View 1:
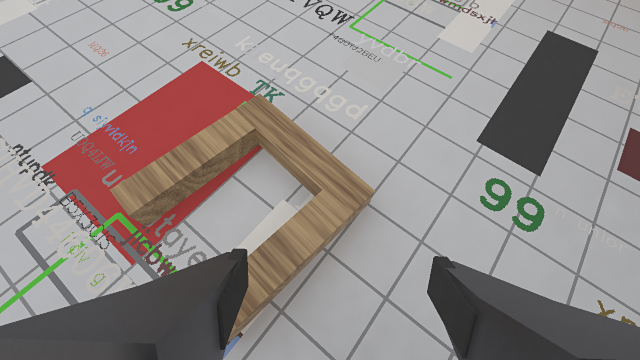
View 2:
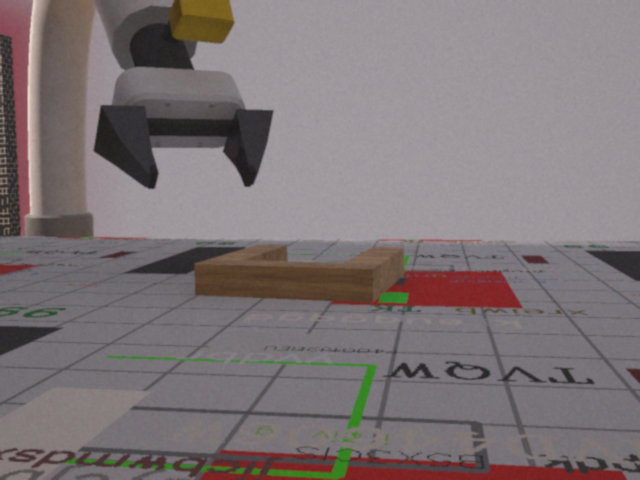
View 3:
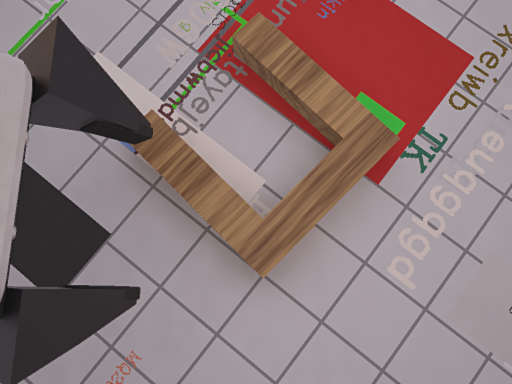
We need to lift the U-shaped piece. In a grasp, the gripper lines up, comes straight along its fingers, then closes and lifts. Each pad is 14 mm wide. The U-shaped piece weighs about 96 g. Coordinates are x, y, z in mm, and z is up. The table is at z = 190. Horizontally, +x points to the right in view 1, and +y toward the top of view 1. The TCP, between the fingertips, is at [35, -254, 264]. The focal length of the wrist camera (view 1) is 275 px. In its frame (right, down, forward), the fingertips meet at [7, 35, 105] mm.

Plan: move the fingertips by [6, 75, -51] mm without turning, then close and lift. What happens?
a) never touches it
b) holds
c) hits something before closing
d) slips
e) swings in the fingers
d
